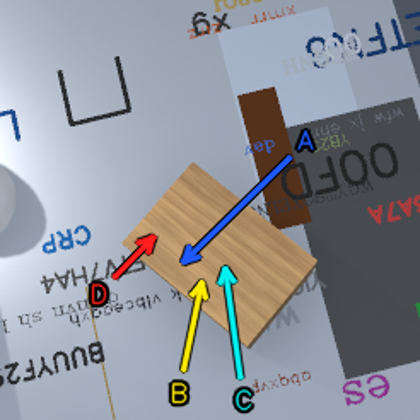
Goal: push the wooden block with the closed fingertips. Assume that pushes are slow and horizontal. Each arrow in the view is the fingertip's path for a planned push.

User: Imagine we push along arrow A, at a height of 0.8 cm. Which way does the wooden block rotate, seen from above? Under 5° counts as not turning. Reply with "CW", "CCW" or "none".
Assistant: CCW
